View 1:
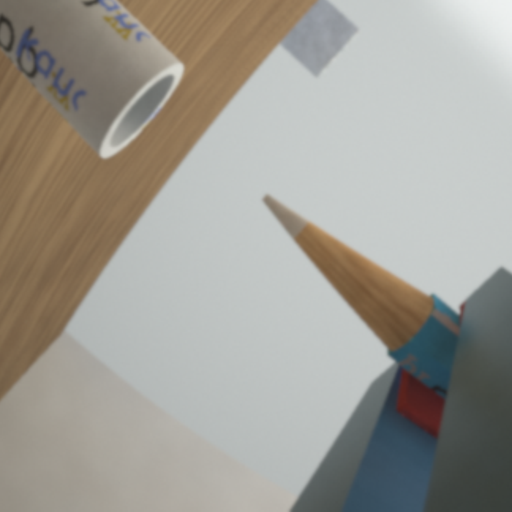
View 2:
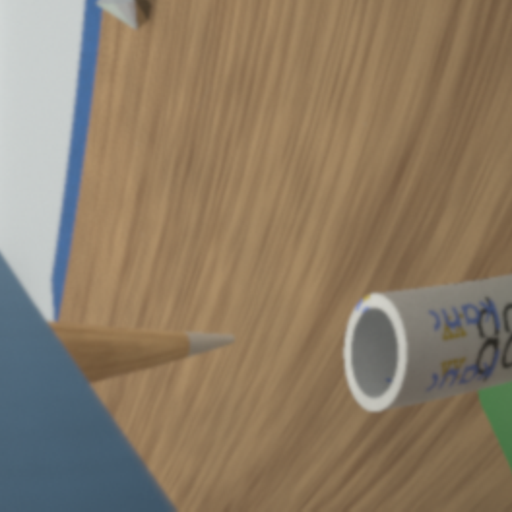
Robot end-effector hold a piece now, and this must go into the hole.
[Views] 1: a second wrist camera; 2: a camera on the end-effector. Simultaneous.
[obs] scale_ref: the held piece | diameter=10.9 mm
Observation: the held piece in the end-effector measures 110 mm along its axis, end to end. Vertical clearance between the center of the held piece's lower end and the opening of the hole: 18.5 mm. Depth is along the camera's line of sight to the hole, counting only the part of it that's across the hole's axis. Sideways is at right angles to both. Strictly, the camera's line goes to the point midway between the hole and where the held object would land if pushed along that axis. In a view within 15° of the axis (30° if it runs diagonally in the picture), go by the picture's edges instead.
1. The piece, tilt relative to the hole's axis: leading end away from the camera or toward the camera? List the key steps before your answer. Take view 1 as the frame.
If it were straight, the piece would be seen about 92° from end-on
It's seen about 87° from end-on
Its rear end leans 92 - 87 = 5° toward the camera, so its leading end points away from the camera
=> Away
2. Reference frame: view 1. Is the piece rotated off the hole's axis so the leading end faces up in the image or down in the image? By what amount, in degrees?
2° up
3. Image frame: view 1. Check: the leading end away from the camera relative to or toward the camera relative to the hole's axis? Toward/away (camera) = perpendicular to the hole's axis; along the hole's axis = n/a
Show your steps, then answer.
View 1: leading end at (264, 196), hole at (142, 110)
View 2: leading end at (232, 339), hole at (373, 352)
Let g be the gap along the axis, d the offset away from view 1's camera, and s the offset downward in view 1
s ≈ -2.4 mm
In view 1 it looks 19.0 mm out along the axis: 0.97 g + 0.22 d = 19.0
In view 2 it looks -3.7 mm across the axis (down is positive): -0.96 d - 0.29 s = -3.7
Solving: g = 18.5 mm, d = 4.6 mm
=> Away
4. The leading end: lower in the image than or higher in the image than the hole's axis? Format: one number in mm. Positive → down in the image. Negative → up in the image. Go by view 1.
-2.4
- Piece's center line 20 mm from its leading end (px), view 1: (378, 297)
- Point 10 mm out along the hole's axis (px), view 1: (200, 165)
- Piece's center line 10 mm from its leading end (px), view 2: (157, 348)
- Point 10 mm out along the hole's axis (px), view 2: (306, 361)
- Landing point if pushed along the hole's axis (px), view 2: (357, 327)
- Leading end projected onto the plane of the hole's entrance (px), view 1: (160, 102)
